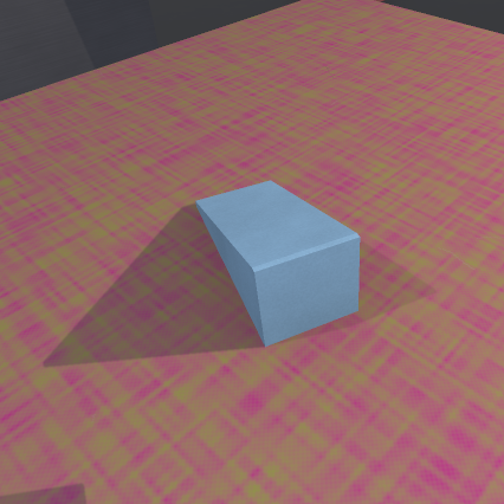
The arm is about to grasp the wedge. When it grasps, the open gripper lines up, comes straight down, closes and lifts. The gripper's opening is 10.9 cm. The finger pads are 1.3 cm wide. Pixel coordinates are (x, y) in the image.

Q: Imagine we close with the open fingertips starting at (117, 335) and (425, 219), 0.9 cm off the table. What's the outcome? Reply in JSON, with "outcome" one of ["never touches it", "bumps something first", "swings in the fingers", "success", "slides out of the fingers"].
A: {"outcome": "success"}
